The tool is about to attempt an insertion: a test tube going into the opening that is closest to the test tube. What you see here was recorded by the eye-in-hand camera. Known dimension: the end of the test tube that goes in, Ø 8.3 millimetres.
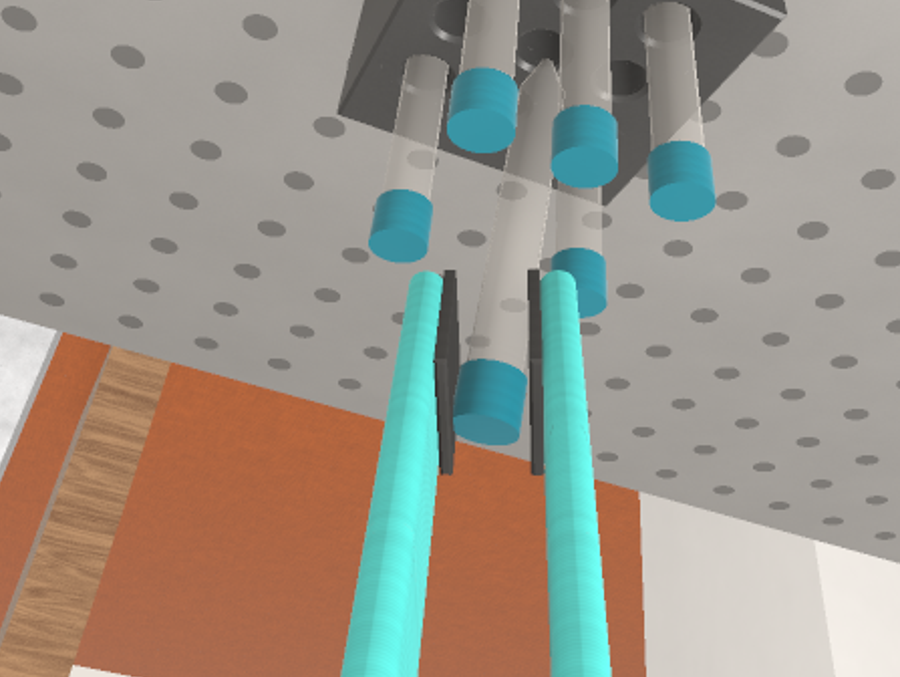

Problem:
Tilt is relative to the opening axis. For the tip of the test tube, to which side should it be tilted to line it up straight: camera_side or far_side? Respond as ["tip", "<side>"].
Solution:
["tip", "far_side"]

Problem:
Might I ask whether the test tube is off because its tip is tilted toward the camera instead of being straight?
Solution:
Yes

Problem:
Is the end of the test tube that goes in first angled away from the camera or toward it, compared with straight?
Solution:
toward

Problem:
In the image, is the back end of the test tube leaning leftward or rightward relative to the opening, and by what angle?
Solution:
Leftward, 5.5°

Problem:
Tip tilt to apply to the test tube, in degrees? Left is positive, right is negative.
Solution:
+5.5°

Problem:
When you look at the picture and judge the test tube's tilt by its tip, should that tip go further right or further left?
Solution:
The tip should go further left.

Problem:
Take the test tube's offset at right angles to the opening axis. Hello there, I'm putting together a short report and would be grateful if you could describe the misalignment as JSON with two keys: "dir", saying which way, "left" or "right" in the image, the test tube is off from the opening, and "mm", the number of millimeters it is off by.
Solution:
{"dir": "right", "mm": 1.0}

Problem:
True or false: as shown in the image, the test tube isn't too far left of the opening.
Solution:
True

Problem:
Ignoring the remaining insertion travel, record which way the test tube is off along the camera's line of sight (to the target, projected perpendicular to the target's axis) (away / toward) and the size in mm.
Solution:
Away, 1.5 mm

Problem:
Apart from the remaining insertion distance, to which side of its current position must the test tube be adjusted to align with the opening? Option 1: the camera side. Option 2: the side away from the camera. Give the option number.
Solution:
1
